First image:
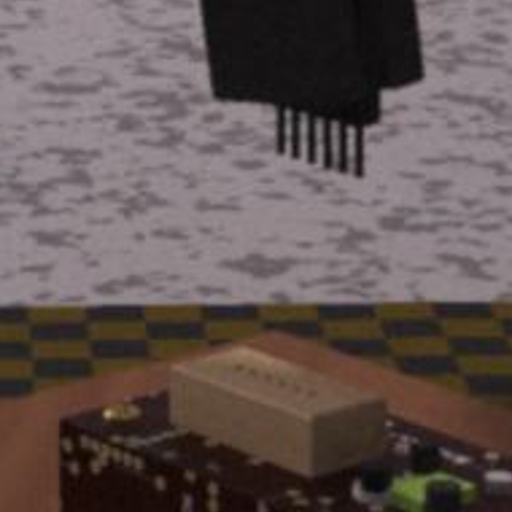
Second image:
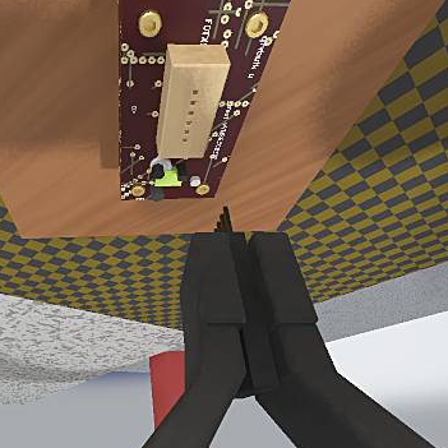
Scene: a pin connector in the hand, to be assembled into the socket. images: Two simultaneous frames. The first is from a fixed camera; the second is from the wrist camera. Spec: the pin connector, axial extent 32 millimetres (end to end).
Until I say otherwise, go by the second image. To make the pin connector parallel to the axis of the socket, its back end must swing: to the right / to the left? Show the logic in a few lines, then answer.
Tip at (217, 226)
30 mm back along its center line: (245, 382)
If it were straight, that would be at (253, 381)
The difference has a component of 7.4 px to the left
At about 6.54 px/mm, that's 7.4 / 6.54 = 1.1 mm
Its back end leans asin(1.1 / 30) = 2° that way, so its tip points to the right
So: right

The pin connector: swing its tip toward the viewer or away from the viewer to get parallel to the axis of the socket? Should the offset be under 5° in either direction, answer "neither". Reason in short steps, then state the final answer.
If it were straight, the pin connector would be seen about 57° from end-on
It's seen about 58° from end-on
Its back end leans 58 - 57 = 1° away from the viewer, so its tip points toward the viewer
So: neither

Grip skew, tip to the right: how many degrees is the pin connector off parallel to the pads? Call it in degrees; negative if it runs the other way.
-2

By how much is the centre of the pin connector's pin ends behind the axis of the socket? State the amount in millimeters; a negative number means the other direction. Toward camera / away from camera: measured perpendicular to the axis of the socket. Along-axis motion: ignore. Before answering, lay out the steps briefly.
The second image: tip at (217, 226), socket at (189, 118)
The first image: tip at (319, 165), socket at (276, 380)
Let g be the gap along the axis, d the offset away from the second image's camera, and s the offset to the right in the second image
s ≈ 0.5 mm
In the second image it looks 21.2 mm out along the axis: 0.63 g + 0.77 d = 21.2
In the first image it looks 25.1 mm out along the axis: 0.95 g - 0.14 d + 0.29 s = 25.1
Solving: g = 27.1 mm, d = 5.4 mm
So: 5.4

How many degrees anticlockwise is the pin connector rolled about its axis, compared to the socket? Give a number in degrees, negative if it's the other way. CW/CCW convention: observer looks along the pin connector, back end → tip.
2

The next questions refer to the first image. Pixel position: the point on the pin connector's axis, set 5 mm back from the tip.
(319, 124)

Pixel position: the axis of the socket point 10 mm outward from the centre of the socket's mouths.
(276, 300)

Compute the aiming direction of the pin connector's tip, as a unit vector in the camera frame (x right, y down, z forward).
[0.06, 0.97, 0.25]

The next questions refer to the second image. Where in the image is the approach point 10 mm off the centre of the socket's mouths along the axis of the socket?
(196, 149)

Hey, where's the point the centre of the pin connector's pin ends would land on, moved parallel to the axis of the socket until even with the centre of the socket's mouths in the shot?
(196, 135)

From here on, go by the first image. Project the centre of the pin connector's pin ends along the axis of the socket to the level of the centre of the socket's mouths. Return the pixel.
(318, 385)

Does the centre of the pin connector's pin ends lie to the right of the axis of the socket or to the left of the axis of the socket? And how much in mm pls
right, 5.0 mm

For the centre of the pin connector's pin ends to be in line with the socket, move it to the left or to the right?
left

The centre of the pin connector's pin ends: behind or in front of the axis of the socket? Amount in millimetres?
in front, 1.8 mm

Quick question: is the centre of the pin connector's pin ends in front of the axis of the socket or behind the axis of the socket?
in front
